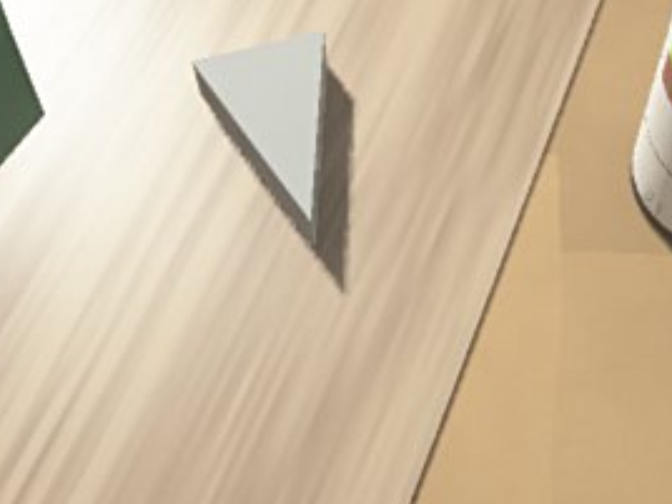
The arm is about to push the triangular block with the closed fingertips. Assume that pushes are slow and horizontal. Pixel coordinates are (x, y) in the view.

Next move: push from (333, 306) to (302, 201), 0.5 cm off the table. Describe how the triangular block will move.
It slides along with almost no turn.
